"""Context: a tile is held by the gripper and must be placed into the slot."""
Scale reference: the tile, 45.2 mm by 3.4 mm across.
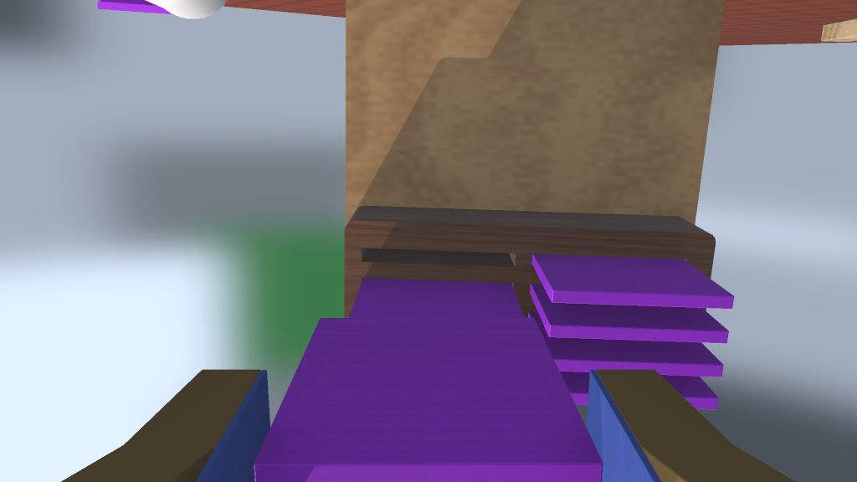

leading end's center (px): [427, 325]
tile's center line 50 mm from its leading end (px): [428, 455]
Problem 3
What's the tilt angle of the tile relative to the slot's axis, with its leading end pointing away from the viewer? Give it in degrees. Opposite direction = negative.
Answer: 1
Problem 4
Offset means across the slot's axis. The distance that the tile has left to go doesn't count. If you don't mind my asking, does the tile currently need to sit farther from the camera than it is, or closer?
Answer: farther
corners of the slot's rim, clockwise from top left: [361, 248], [515, 253], [514, 267], [361, 261]
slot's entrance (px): [438, 257]
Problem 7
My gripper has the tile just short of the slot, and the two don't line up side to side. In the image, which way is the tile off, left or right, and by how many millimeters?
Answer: Left, 2.5 mm
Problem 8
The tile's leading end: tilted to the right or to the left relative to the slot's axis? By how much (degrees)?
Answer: left, 1°
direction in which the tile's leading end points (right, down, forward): [-0.01, -0.23, 0.97]
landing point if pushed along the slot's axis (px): [430, 254]
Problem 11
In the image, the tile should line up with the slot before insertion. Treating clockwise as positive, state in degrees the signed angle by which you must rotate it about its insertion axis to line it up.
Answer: +2°
